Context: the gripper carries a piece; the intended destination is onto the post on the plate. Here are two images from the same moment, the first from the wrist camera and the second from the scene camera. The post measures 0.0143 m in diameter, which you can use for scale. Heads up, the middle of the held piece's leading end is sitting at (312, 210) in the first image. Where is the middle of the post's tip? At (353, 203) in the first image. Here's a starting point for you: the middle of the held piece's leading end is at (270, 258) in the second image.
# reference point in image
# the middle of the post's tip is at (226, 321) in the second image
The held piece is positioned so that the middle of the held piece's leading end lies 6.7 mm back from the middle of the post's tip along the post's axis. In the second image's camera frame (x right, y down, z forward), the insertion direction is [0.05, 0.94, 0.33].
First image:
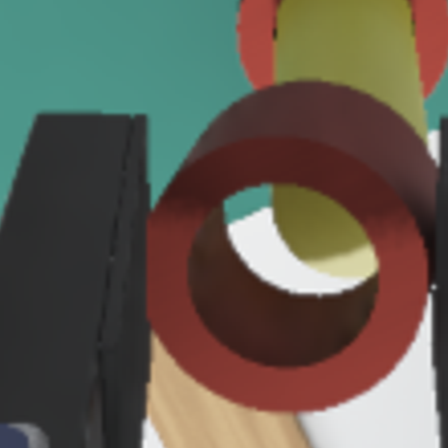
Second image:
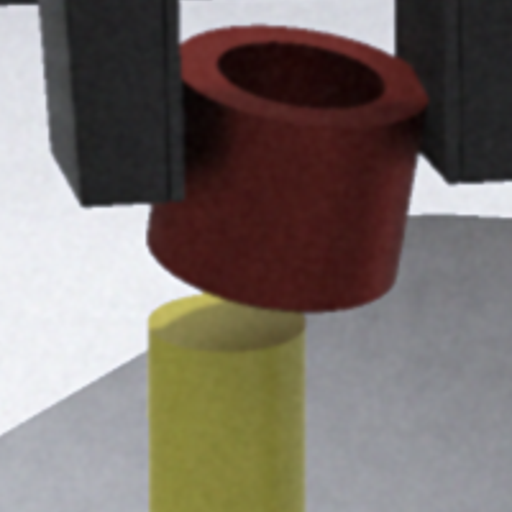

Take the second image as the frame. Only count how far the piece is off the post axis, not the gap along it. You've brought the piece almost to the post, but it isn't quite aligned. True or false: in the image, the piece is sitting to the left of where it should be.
False
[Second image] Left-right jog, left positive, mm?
3.9 mm
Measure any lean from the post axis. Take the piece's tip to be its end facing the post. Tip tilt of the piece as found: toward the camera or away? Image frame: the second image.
As found, the tip is tilted 3° away from the camera.
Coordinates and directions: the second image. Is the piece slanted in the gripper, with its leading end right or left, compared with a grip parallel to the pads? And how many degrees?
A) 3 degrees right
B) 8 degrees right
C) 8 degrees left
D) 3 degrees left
C
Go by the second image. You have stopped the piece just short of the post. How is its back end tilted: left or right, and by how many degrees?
Right, 8°
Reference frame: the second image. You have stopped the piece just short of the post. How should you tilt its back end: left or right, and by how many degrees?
Left, 8°
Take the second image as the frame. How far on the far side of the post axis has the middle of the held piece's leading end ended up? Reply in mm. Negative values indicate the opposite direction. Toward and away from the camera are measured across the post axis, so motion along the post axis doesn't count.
-1.3
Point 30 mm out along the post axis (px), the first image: (361, 351)
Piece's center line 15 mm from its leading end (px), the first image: (287, 265)
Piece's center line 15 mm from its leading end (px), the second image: (296, 104)
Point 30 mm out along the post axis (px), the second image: (225, 5)
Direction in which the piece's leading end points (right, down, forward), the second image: [-0.09, 0.91, 0.40]
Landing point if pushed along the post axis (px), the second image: (270, 327)
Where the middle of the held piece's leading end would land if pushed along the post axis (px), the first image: (312, 181)
